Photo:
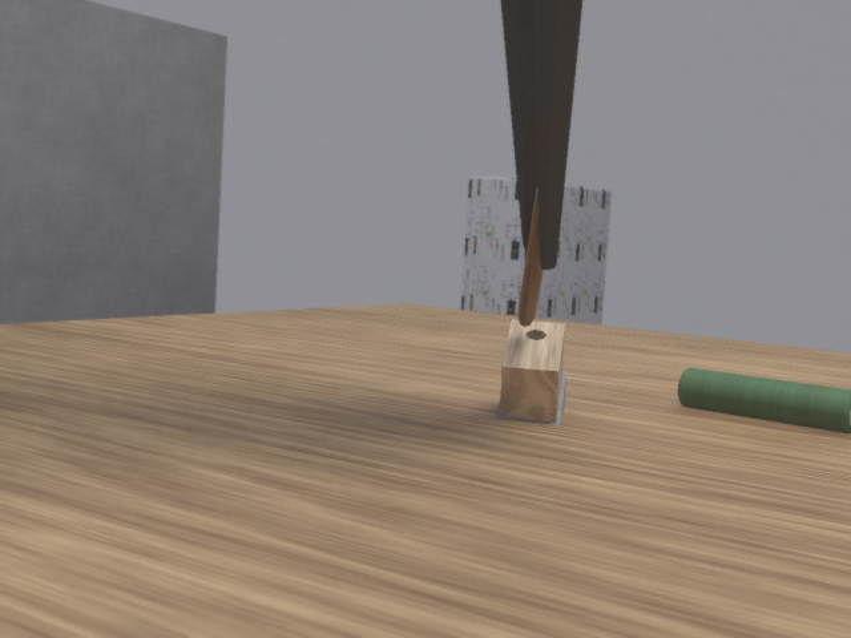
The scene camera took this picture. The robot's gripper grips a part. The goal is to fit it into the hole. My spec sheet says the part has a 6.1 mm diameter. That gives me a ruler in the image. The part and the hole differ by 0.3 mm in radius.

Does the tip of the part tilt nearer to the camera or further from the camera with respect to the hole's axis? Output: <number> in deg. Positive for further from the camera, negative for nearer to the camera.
16

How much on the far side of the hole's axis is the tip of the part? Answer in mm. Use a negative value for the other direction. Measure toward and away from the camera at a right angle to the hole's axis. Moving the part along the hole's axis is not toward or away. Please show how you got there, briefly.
Tip at (525, 322), hole at (536, 334)
Gap along the axis ≈ 5.4 mm
Pushed straight in, it lands at (524, 336)
Its miss has a component of 1.9 px nearer to the camera
Scale that way ≈ 1.5 px/mm
Offset = 1.9 / 1.5 = 1.3 mm
Answer: -1.3

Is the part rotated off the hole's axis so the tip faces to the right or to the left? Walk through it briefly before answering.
Tip at (525, 322)
30 mm back along its center line: (536, 256)
If it were straight, that would be at (528, 240)
The difference has a component of 8.5 px to the right
At about 3.19 px/mm, that's 8.5 / 3.19 = 2.7 mm
Its tail end leans asin(2.7 / 30) = 5° that way, so its tip points to the left
Answer: Left
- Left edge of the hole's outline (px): (526, 334)
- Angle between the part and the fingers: 26°
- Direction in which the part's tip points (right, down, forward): [-0.05, 0.69, 0.72]
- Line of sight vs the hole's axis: 60°
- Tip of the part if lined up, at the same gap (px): (536, 320)
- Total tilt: 17°
